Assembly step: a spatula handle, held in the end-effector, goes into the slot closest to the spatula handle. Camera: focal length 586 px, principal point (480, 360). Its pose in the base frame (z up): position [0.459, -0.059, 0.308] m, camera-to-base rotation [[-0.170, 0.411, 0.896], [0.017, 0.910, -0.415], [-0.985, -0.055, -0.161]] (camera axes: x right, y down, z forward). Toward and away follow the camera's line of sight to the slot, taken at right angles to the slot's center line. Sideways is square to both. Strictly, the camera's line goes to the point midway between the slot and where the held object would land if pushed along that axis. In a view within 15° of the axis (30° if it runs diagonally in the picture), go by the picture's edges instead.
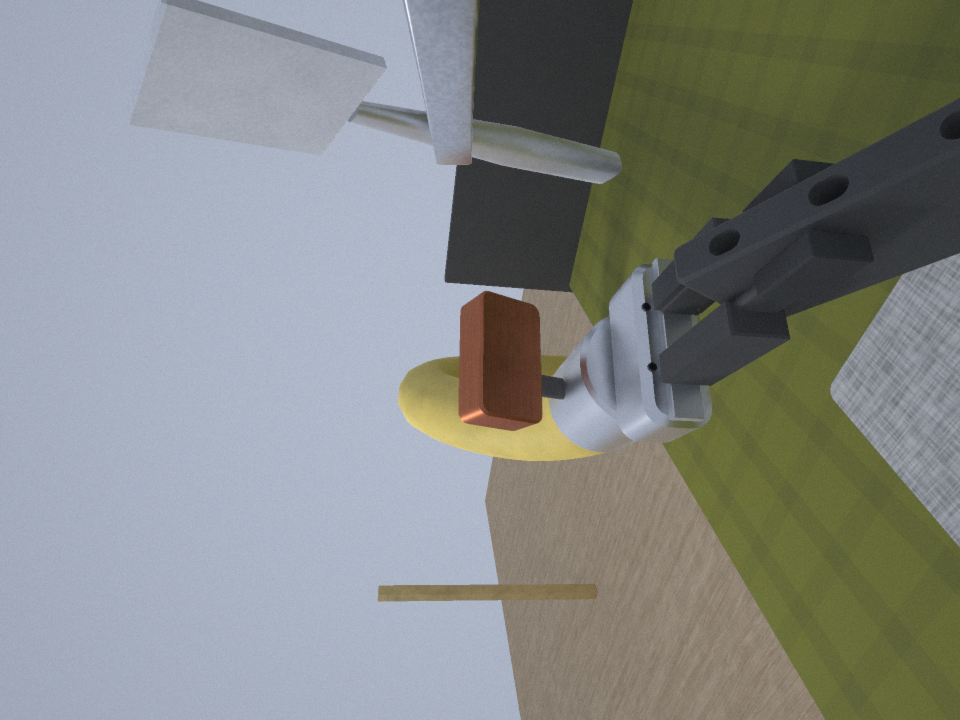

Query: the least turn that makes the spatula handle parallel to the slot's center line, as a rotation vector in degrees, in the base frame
[18, 0, 9]
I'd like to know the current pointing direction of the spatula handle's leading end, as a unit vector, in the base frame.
[0.44, -0.35, -0.83]
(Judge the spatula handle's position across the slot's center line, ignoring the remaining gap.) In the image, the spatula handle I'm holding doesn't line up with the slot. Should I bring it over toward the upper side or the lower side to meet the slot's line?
lower
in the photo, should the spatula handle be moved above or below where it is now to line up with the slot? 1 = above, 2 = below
2
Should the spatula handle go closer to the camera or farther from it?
Closer
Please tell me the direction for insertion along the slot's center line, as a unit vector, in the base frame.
[0.46, 0.00, -0.89]
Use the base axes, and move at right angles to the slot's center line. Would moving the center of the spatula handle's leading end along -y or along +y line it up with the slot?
+y
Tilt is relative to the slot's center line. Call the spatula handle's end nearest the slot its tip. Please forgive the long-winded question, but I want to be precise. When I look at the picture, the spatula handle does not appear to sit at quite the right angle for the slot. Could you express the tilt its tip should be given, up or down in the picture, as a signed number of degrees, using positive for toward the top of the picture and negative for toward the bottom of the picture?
-11°
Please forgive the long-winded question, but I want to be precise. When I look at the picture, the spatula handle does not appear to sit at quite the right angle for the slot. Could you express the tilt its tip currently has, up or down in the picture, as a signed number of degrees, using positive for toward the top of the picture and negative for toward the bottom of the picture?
+11°
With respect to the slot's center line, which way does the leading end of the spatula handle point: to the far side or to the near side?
far side
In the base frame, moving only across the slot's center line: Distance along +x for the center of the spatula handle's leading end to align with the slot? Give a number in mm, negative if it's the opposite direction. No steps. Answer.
-1.6
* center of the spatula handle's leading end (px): (613, 169)
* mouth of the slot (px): (724, 242)
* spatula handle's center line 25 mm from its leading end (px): (563, 158)
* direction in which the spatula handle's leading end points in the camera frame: [0.74, -0.09, 0.67]
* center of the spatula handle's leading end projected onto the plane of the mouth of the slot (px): (717, 235)
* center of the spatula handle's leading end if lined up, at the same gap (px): (619, 176)
